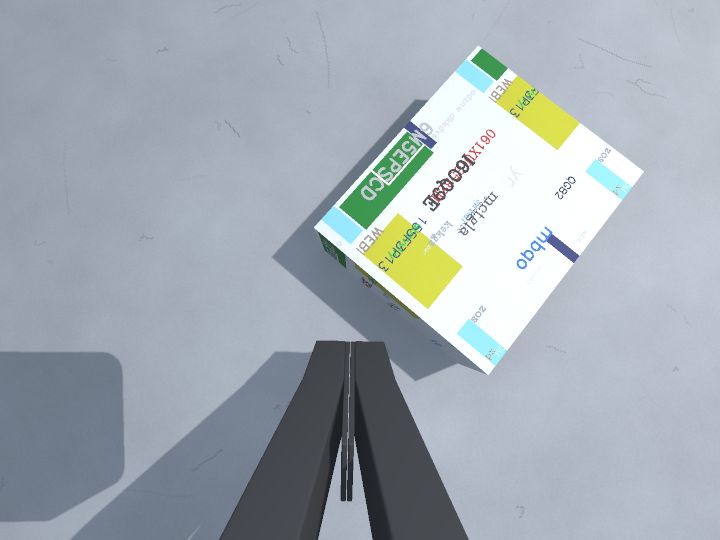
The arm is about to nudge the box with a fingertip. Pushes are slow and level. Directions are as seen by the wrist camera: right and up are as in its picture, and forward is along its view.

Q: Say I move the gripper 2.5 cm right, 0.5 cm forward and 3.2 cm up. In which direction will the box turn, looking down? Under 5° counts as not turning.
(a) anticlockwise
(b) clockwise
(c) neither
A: c

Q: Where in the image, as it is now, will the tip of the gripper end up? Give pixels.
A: (420, 272)

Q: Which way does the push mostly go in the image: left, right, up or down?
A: up

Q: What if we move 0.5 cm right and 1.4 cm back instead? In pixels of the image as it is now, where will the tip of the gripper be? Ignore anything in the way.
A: (363, 377)

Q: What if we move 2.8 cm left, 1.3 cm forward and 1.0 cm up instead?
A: (278, 329)

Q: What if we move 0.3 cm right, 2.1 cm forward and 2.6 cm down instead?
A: (359, 416)

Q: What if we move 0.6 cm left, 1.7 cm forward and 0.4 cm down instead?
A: (335, 365)
